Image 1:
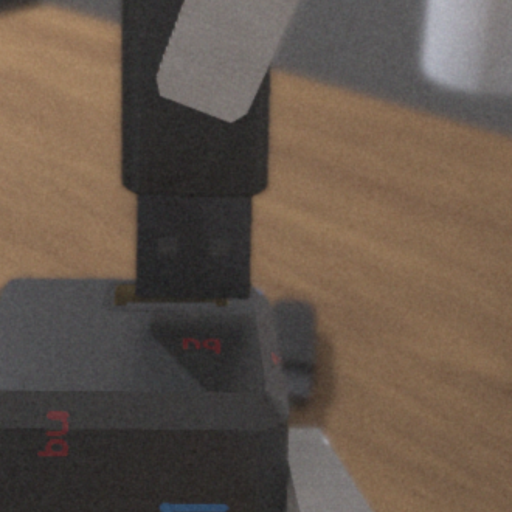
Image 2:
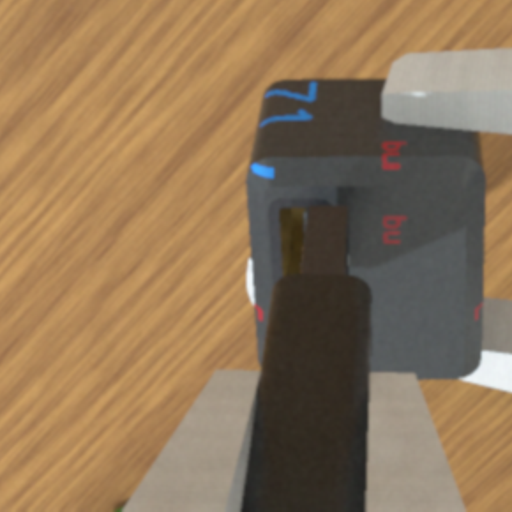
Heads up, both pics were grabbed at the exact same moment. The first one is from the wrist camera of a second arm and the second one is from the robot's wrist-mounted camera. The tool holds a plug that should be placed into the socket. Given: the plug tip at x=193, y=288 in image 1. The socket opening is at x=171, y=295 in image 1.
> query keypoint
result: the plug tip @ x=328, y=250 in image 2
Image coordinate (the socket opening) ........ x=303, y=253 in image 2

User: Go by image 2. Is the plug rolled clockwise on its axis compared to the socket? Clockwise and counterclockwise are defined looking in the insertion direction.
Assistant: yes
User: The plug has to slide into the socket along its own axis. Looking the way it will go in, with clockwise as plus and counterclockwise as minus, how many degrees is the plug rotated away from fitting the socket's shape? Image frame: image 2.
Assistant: +2°
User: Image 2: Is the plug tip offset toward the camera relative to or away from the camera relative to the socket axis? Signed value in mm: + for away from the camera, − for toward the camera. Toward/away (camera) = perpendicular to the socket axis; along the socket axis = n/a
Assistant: -2.7
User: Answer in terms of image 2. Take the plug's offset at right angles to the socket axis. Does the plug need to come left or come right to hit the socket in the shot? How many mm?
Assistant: Left, 2.8 mm
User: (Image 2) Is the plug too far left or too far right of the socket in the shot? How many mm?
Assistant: Right, 2.8 mm
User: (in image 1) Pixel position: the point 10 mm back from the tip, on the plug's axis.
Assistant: x=194, y=198
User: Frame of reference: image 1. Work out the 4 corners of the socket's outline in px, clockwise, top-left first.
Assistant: x=116, y=284, x=226, y=285, x=228, y=306, x=113, y=305
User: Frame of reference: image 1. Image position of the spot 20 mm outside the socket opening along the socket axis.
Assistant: x=173, y=118
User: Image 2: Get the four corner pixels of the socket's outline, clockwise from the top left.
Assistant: x=278, y=207, x=322, y=207, x=326, y=297, x=283, y=297
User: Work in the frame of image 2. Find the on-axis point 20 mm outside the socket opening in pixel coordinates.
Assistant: x=287, y=395
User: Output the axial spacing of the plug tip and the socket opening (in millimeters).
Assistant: 2.4 mm
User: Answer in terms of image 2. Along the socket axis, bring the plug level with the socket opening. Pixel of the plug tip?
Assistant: x=330, y=235
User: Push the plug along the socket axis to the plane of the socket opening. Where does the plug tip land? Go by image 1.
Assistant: x=192, y=309
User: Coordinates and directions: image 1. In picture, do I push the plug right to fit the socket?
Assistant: No
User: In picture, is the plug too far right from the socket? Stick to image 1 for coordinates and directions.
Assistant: Yes
